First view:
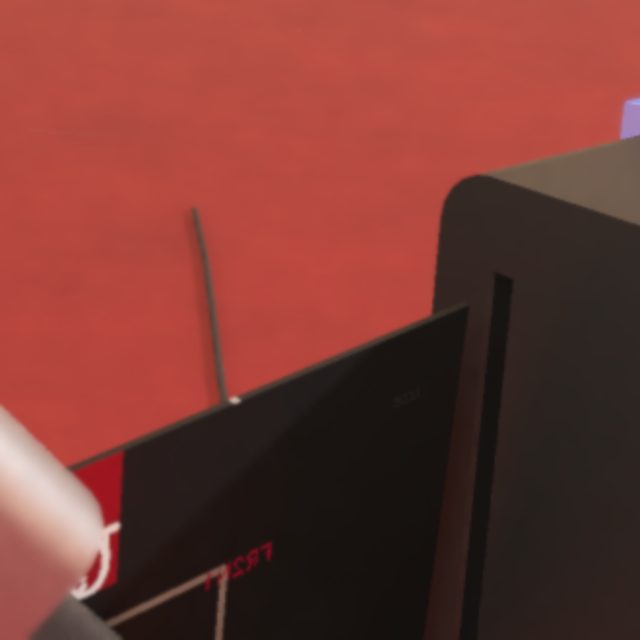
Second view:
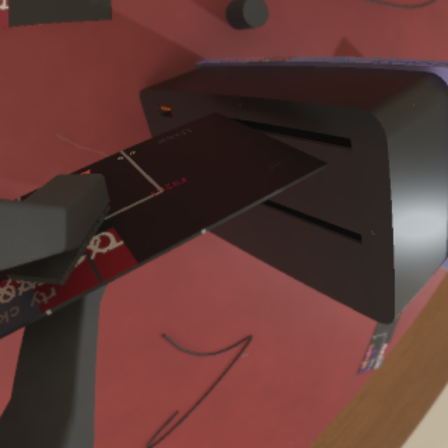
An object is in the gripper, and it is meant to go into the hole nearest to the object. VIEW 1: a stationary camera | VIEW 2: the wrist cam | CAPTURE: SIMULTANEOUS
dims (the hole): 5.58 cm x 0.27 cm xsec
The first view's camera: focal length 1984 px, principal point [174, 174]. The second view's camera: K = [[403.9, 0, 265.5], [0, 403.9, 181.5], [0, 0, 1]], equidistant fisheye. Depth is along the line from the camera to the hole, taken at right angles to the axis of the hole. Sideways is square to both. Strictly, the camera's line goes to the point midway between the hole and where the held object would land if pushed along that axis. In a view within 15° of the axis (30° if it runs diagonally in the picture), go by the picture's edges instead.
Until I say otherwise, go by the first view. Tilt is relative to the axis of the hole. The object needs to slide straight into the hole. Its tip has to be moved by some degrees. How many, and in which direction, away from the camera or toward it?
4 degrees, away from the camera.
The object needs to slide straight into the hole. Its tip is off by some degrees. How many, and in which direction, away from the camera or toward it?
4 degrees, toward the camera.
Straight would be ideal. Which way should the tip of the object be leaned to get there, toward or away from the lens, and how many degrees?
Away from the lens, 4°
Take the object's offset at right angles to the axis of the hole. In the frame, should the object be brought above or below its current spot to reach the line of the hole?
Below
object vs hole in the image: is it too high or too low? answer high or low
high
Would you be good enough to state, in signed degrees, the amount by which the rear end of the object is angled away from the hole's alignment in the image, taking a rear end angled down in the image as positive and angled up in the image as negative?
+4°
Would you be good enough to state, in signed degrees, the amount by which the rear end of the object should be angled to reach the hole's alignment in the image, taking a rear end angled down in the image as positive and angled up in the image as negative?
-4°
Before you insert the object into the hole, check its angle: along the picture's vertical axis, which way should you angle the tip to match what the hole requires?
Down
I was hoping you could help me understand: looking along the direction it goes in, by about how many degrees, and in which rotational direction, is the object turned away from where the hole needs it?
7° clockwise
